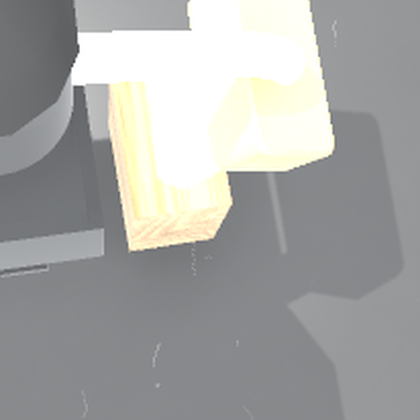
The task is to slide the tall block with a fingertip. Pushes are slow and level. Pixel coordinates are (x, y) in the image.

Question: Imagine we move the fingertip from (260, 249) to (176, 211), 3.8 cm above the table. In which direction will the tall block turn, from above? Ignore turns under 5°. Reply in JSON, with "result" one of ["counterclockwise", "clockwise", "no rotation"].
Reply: {"result": "clockwise"}
